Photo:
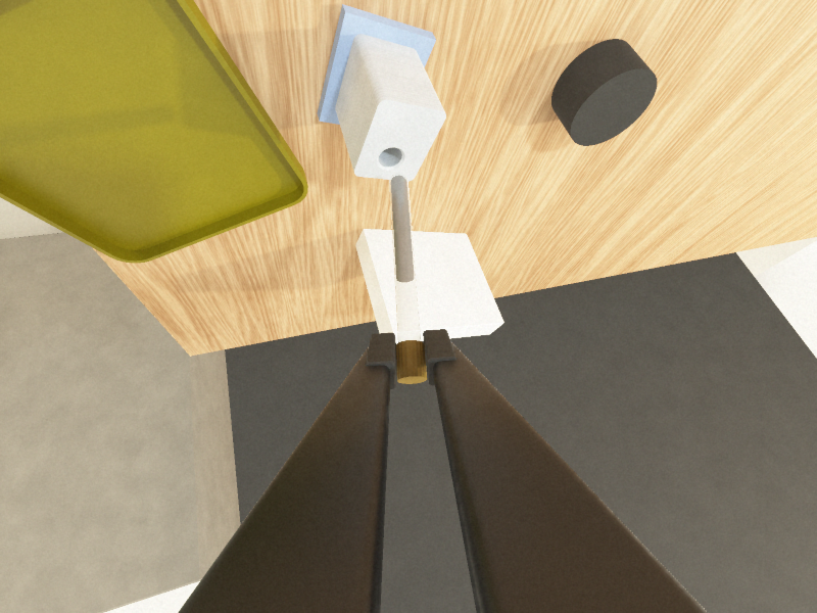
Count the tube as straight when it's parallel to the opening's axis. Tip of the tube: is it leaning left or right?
Right.
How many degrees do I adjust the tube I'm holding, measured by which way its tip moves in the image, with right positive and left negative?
-12°
